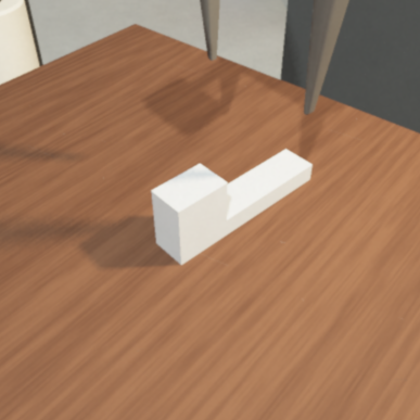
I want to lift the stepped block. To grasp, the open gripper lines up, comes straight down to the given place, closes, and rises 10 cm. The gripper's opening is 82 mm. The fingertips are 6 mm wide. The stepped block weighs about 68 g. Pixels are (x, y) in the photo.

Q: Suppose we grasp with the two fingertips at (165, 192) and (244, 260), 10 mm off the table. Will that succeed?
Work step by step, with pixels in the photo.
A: Way in: clear.
The fingers overlap it by 35 mm from their tips.
Width at the pads: 25 mm
Once gripped, the pads press on it head-on.
Weight: about 68 g
Center of mass: (219, 203), 18 mm horizontally from the middle of where it's gripped
The pads can hold that.
Answer: Yes
